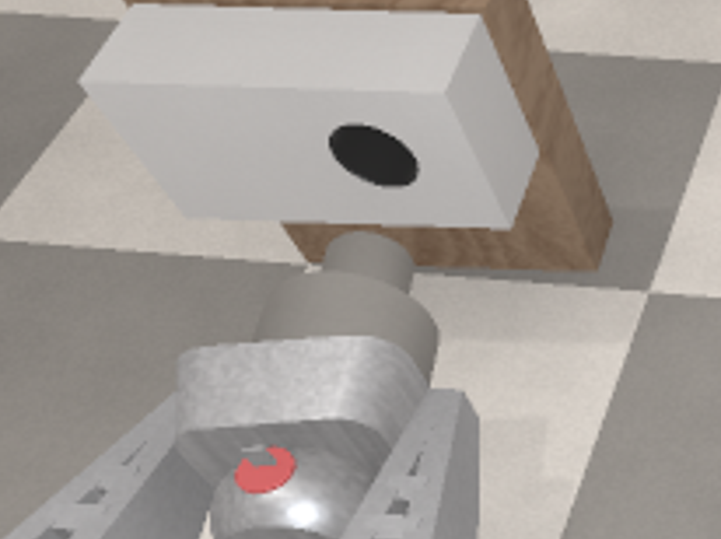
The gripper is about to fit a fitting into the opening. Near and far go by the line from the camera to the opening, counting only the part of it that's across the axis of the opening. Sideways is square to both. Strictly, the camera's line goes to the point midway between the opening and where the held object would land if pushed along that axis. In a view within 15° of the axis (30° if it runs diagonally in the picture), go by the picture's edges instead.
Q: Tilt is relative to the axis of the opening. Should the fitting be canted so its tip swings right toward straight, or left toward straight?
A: Right
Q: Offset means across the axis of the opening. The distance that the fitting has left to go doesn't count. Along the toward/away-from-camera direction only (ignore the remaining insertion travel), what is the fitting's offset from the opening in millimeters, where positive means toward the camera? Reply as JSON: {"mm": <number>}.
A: {"mm": -1.5}
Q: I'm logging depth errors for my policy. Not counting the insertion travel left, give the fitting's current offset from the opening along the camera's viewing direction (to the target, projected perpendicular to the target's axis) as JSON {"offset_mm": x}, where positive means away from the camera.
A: {"offset_mm": 1.5}
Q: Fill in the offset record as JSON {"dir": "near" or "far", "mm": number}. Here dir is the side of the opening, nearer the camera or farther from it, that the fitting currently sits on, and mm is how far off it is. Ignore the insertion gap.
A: {"dir": "far", "mm": 1.5}
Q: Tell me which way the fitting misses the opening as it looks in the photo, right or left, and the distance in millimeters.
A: Right, 4.4 millimeters
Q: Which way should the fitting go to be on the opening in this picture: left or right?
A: left
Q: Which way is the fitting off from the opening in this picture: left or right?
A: right
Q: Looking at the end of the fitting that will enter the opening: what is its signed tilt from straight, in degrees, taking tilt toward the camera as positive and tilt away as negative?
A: -6°
